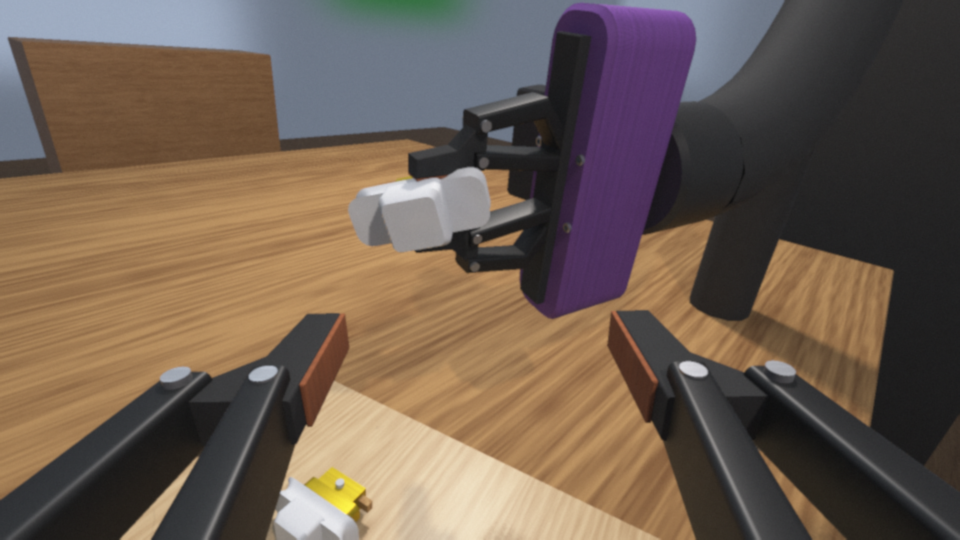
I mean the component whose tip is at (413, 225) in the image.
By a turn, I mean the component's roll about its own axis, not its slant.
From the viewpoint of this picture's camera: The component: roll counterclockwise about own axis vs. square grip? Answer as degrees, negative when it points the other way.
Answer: 17
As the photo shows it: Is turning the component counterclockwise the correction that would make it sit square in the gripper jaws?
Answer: No
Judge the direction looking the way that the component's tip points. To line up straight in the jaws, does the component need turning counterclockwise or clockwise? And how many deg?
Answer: Counterclockwise, 17°
